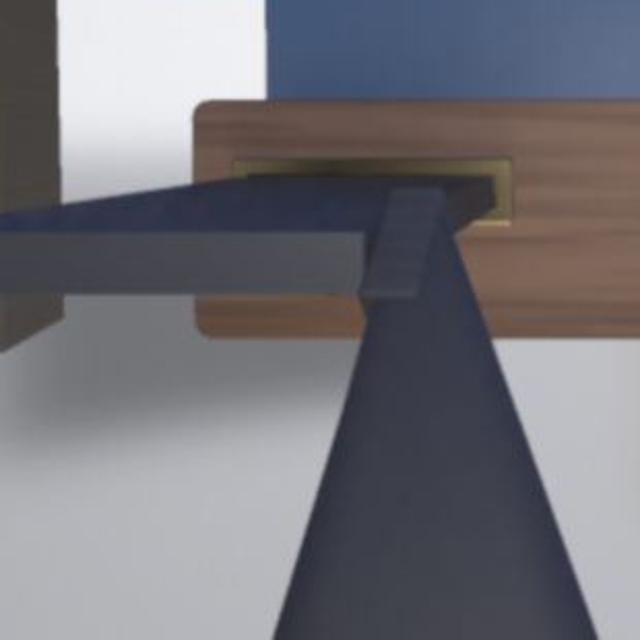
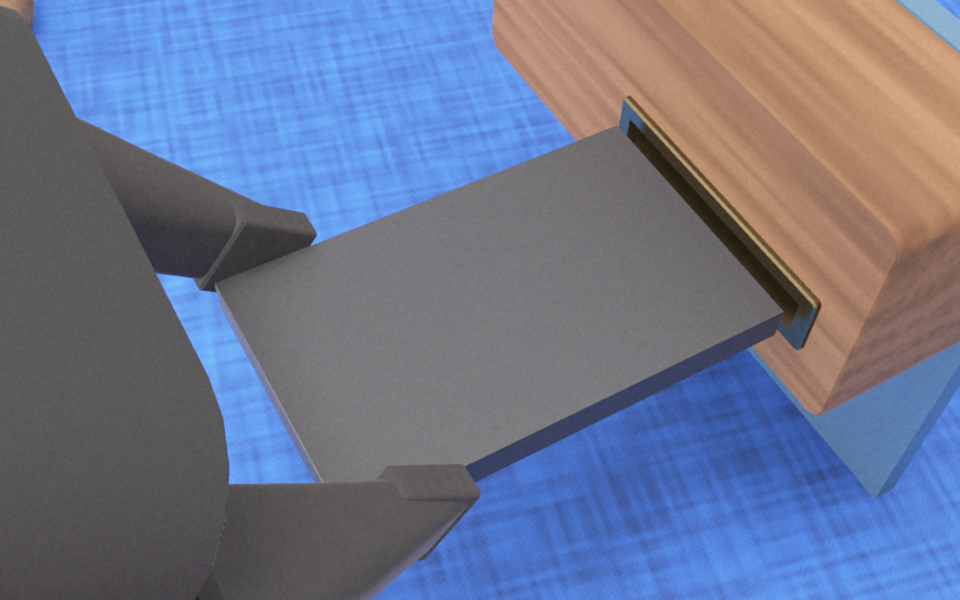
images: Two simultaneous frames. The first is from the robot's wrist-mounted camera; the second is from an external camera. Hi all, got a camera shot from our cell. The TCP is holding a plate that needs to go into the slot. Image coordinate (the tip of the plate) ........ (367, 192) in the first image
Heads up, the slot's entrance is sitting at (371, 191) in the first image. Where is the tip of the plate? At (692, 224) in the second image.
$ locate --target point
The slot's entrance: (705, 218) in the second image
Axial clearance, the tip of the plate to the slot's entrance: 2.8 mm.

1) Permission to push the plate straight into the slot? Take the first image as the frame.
Yes. It's lined up and straight, so guide it straight in.
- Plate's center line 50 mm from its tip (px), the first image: (248, 226)
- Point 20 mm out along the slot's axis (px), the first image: (335, 201)
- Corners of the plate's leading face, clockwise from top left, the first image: (240, 176), (493, 176), (493, 209), (241, 209)
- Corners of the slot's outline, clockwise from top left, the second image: (629, 118), (799, 304), (789, 329), (625, 145)
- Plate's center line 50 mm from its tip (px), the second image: (438, 335)
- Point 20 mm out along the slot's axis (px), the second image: (610, 260)
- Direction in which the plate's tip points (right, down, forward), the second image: [0.87, -0.38, 0.33]
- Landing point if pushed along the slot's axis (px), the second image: (705, 218)
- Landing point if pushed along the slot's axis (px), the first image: (371, 191)
